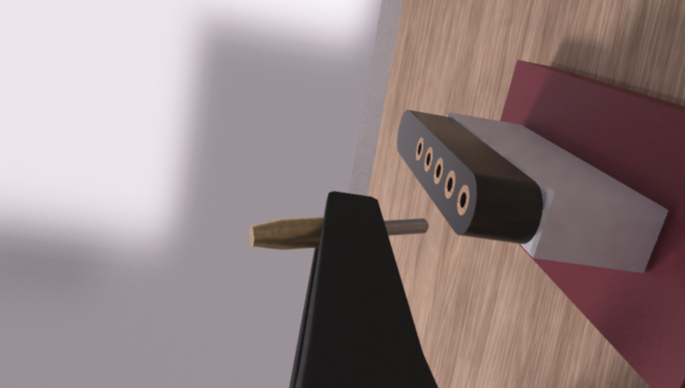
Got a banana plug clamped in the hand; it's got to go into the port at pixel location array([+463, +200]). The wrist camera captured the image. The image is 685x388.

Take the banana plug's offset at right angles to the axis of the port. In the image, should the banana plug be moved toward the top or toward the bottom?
Top
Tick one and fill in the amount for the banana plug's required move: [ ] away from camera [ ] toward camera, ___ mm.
Away from camera, 14.2 mm
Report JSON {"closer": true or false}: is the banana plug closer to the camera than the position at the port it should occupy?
{"closer": true}
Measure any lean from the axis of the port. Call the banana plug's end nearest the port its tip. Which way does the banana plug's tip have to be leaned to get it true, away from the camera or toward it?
Toward
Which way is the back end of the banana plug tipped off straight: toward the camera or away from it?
The back end is tipped toward the camera.
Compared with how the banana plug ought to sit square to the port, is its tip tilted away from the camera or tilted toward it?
Away from the camera
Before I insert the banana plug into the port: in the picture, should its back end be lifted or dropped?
Lifted
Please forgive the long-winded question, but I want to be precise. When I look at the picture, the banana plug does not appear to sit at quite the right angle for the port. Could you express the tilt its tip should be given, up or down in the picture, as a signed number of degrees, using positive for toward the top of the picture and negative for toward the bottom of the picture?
-10°
